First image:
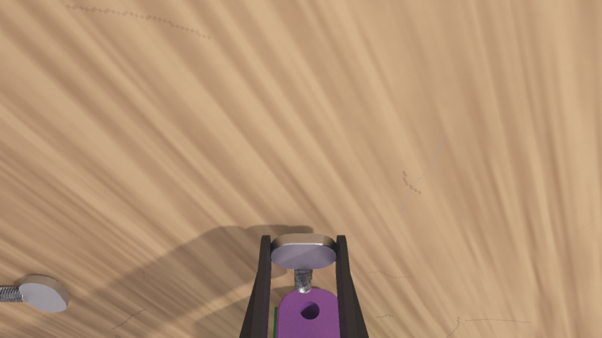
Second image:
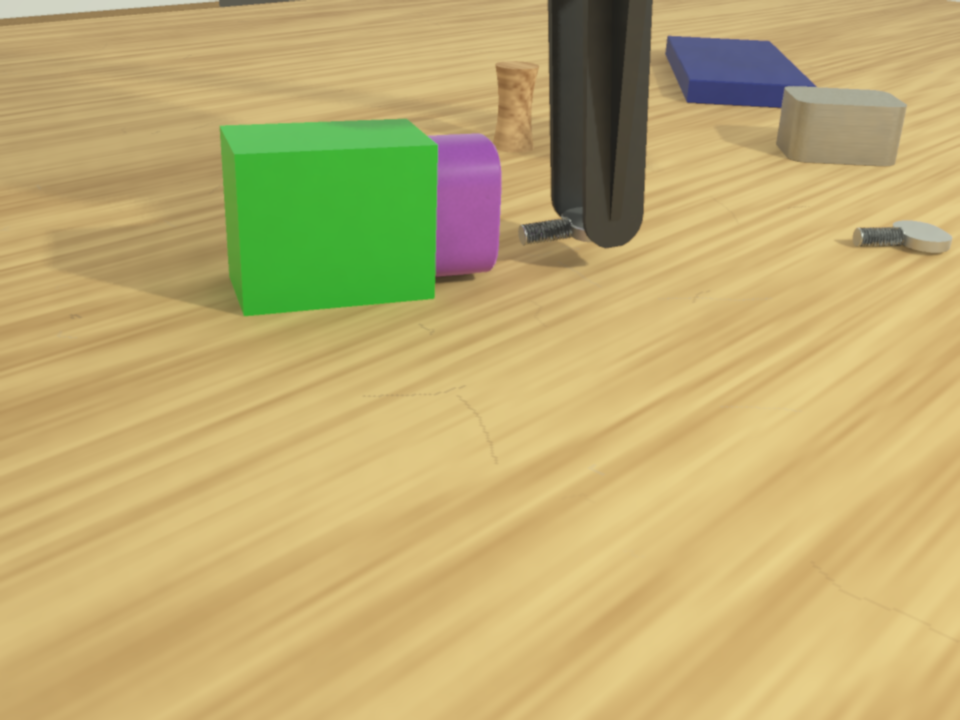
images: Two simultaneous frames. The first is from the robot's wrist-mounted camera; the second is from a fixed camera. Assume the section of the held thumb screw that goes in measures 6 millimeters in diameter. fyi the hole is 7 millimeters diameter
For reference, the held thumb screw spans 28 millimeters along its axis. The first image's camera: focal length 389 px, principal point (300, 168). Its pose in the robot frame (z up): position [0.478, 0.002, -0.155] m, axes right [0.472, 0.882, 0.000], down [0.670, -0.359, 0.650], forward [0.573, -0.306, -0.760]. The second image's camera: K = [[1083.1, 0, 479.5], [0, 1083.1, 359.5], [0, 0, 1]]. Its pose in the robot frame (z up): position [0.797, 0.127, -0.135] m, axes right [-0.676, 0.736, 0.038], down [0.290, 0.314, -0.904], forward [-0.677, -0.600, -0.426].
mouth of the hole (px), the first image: (309, 310)
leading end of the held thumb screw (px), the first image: (303, 285)
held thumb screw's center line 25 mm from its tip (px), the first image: (303, 243)
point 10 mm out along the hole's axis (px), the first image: (310, 294)
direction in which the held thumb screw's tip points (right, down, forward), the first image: [0.00, 0.71, 0.71]
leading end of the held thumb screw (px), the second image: (521, 235)
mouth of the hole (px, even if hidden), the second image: (484, 232)
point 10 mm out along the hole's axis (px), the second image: (519, 230)
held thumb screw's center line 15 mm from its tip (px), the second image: (572, 227)
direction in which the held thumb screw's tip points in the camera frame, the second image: [-0.94, 0.18, -0.28]
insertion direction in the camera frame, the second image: [-0.95, 0.11, -0.31]
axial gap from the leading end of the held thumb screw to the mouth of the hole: 11.8 mm
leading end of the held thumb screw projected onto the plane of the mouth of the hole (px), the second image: (480, 238)
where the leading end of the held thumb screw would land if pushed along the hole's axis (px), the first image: (302, 304)
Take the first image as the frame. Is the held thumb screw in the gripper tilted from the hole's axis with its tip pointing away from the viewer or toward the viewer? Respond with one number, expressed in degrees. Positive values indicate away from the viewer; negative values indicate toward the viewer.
4.6
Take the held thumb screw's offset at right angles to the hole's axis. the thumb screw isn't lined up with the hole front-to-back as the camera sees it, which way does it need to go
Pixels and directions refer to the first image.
forward, toward the camera
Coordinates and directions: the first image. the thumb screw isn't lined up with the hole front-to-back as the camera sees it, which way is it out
back, away from the camera
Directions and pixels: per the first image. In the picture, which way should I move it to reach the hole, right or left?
right
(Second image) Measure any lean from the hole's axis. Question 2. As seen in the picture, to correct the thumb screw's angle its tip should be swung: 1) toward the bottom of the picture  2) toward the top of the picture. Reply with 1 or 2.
2
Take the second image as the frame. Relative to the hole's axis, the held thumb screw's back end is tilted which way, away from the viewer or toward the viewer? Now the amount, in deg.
toward, 1.2°
